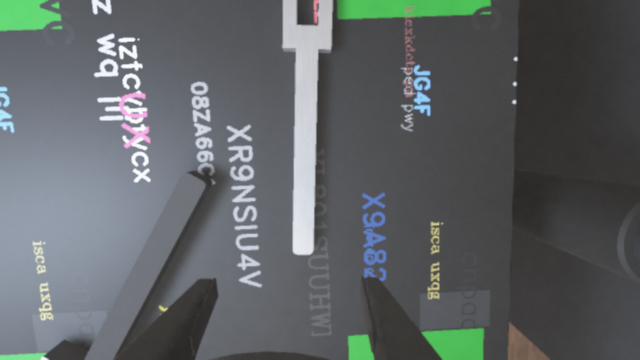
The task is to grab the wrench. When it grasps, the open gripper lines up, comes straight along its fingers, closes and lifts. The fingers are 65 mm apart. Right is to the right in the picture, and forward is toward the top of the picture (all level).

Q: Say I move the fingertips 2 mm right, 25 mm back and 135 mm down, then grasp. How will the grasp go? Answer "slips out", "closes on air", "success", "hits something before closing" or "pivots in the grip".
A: pivots in the grip
